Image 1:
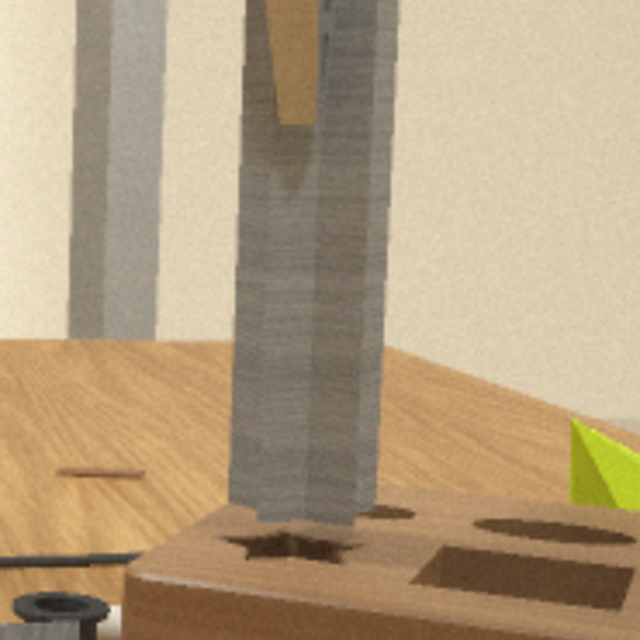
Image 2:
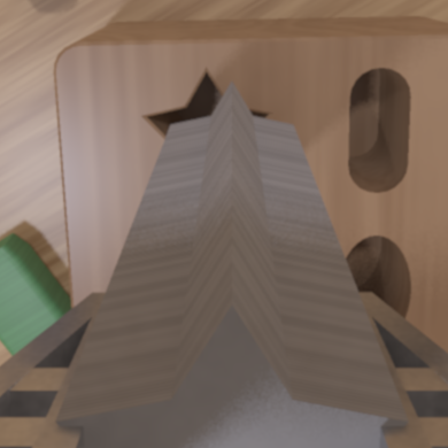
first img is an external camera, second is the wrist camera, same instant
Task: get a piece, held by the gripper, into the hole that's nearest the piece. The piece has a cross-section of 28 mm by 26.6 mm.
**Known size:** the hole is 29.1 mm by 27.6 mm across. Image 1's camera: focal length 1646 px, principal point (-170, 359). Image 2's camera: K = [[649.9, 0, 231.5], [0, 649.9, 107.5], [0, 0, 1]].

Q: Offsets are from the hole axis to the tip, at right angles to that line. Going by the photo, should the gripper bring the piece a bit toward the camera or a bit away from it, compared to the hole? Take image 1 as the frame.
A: A bit toward the camera, 5 mm.
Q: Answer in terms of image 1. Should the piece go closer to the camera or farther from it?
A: Closer
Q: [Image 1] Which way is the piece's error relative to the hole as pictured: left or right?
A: Right
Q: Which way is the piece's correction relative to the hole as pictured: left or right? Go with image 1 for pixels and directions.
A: Left
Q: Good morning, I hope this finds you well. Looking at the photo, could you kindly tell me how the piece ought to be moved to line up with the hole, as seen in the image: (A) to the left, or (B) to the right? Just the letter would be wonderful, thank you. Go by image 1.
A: A
